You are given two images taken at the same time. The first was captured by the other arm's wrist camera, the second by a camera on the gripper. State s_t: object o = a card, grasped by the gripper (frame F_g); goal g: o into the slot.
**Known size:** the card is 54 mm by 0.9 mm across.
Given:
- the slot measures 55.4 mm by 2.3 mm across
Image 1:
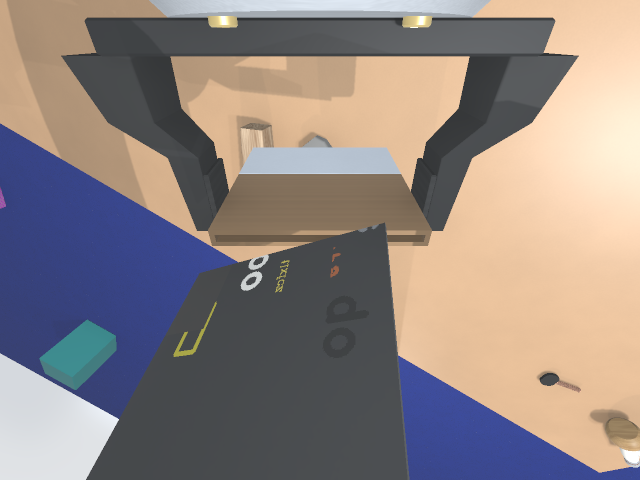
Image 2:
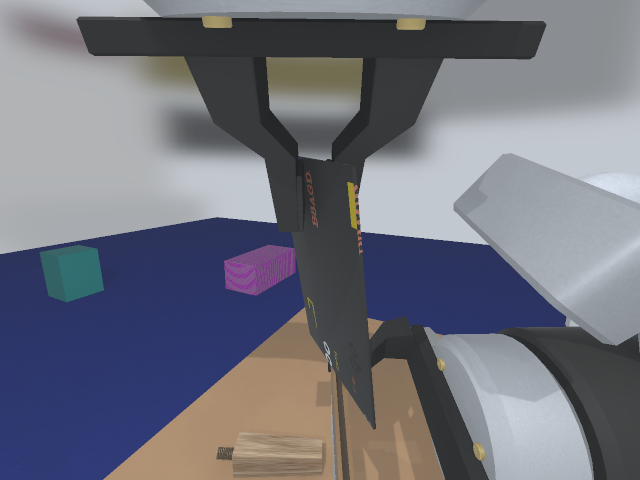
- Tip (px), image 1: (280, 251)
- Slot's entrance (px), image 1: (319, 238)
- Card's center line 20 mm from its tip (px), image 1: (260, 320)
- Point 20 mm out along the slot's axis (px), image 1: (319, 295)
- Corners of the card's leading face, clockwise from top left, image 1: (203, 271), (378, 223), (379, 226), (205, 273)
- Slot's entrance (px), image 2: (340, 402)
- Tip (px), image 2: (336, 372)
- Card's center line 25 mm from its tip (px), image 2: (329, 323)
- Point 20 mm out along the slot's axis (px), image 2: (341, 369)
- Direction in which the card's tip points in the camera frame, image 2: [0.13, 0.91, 0.39]
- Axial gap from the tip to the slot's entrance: 4 mm
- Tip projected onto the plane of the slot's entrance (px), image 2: (336, 379)
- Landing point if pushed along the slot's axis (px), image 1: (282, 241)
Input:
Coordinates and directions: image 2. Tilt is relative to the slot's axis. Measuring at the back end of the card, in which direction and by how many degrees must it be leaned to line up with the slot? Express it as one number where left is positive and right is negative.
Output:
-6°
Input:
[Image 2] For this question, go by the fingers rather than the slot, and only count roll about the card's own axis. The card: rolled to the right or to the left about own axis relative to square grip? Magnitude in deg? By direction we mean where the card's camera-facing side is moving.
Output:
Right, 24 degrees
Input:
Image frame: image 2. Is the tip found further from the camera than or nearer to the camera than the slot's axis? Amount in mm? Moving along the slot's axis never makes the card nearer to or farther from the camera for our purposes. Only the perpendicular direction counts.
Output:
Further, 10 mm
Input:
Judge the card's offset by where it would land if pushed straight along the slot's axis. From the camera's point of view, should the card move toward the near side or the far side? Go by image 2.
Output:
Toward the near side.
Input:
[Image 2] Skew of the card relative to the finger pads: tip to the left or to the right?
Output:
Right
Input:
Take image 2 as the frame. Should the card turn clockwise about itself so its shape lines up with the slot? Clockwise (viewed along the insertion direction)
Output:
Yes
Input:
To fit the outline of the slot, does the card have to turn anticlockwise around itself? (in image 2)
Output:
No
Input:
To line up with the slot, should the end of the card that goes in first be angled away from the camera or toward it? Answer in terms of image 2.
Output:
away
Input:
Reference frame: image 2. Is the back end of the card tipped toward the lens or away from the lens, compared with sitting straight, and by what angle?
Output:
Away from the lens, 6°
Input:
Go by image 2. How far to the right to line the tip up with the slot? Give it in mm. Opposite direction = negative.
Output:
+2
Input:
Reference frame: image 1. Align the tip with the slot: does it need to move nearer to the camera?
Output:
Yes
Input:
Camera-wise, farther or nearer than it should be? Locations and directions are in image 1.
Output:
Farther
